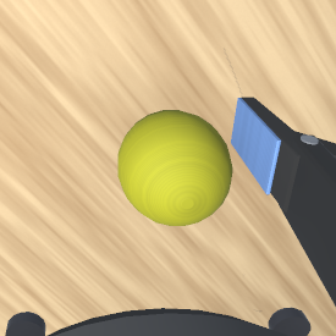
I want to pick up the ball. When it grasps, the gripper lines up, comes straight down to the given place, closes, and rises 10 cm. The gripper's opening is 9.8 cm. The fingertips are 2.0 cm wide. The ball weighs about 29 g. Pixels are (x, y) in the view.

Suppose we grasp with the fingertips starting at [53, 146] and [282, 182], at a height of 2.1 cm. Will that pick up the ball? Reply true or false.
true
